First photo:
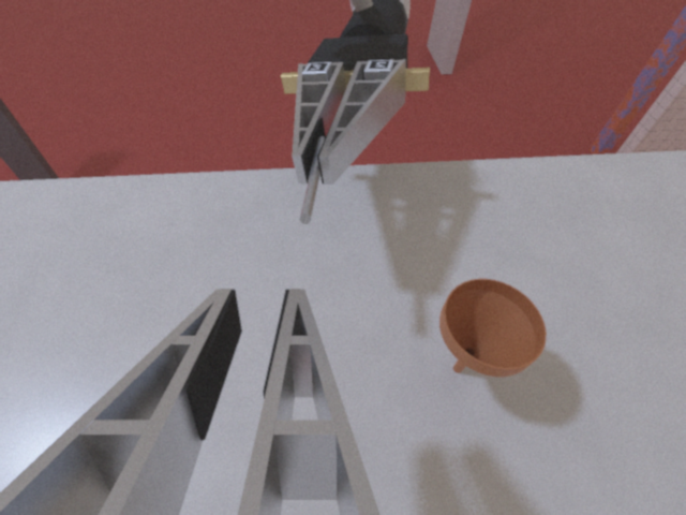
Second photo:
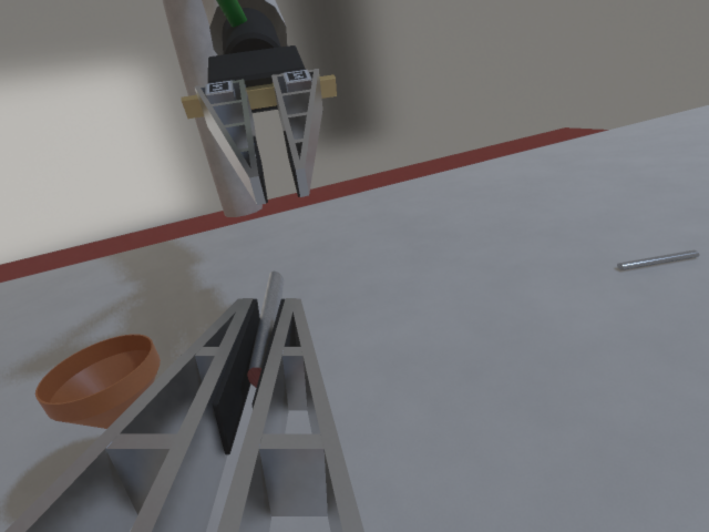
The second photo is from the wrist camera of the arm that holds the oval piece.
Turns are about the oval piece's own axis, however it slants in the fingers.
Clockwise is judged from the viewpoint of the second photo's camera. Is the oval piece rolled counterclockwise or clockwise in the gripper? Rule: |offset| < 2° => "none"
counterclockwise
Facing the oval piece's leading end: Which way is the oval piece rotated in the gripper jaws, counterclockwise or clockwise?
clockwise
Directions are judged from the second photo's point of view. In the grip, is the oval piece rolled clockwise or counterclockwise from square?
counterclockwise
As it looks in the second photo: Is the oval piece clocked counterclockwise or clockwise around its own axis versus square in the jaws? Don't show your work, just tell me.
counterclockwise
